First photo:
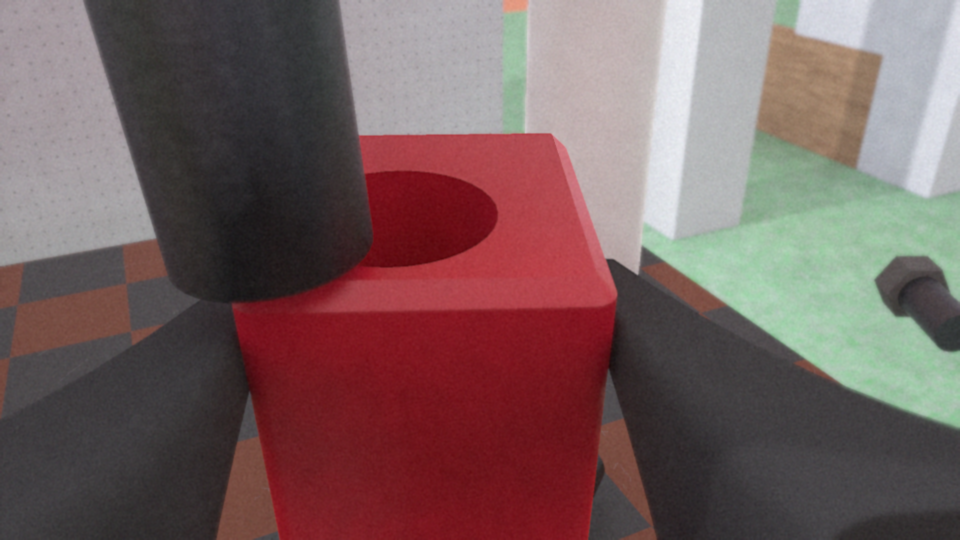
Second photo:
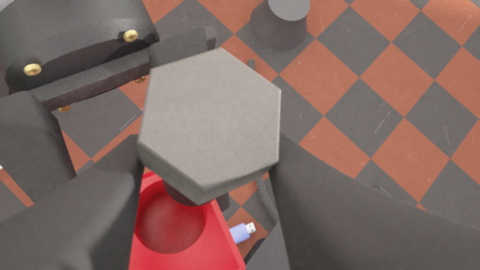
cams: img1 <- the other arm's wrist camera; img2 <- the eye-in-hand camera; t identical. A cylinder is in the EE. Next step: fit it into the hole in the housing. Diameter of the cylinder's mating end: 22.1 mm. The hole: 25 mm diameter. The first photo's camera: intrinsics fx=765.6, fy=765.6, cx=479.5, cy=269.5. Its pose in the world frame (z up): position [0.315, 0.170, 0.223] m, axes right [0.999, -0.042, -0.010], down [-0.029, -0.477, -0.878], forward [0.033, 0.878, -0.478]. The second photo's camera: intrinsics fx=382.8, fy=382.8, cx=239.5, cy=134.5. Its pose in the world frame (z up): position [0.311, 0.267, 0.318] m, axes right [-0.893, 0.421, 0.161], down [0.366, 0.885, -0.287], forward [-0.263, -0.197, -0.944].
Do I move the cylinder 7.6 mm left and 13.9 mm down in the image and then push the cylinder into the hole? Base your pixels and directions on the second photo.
Not yet. Swing the cylinder's rear end 4° left, pivoting on its tip. Then make that move, and slide it straight in.
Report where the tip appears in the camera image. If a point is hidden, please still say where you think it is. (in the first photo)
(272, 247)
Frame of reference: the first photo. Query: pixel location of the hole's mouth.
(395, 213)
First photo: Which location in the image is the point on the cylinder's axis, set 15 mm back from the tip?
(242, 116)
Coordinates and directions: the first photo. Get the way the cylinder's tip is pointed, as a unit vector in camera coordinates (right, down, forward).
[0.06, 0.86, 0.51]
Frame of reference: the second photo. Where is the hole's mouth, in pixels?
(169, 215)
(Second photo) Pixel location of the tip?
(194, 174)
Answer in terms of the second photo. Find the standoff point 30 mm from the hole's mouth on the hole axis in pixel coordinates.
(164, 199)
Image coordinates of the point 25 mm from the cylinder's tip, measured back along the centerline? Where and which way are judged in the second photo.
(200, 153)
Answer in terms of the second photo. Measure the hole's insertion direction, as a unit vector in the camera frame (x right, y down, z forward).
[-0.13, 0.33, 0.93]
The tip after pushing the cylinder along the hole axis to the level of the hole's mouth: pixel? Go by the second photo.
(194, 175)
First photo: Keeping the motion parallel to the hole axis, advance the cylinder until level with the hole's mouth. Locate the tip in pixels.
(273, 254)
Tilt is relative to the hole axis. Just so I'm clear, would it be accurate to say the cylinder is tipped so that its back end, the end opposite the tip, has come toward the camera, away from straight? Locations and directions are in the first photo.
No
